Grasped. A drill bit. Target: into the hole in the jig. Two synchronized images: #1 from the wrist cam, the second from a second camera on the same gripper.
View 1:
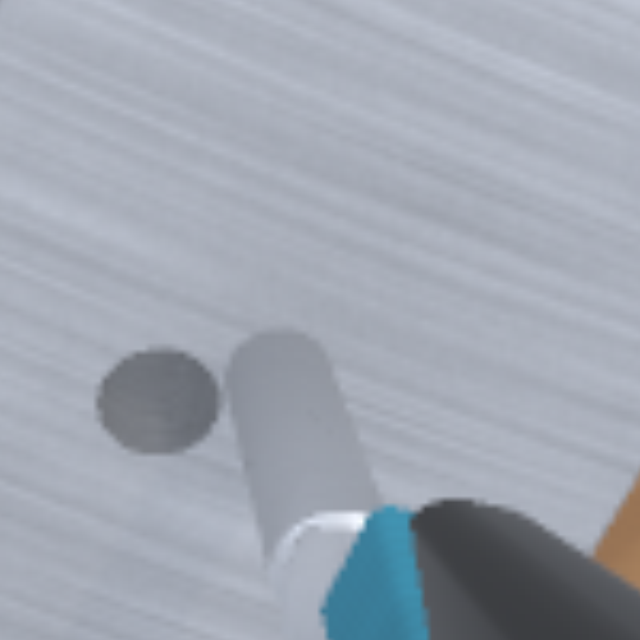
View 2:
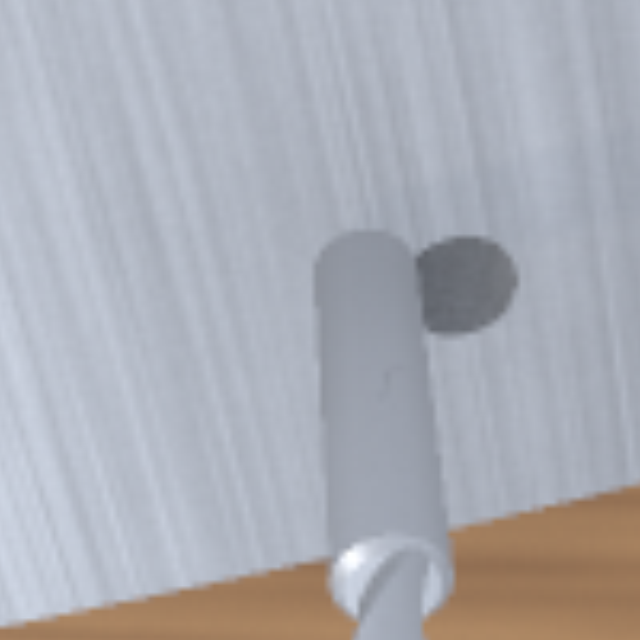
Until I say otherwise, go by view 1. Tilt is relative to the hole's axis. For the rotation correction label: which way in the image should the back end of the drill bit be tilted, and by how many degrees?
Left, 2°
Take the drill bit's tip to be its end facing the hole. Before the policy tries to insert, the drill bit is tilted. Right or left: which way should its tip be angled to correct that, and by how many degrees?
Right, 2 degrees
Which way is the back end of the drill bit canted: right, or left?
It's canted right.
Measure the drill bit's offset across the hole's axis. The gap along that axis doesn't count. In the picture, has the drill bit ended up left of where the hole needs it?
No
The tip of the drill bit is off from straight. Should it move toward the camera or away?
toward
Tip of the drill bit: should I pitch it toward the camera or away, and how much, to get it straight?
Toward, 5°
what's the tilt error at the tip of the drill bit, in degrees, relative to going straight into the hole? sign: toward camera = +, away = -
-5°
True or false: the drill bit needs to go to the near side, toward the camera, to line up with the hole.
False
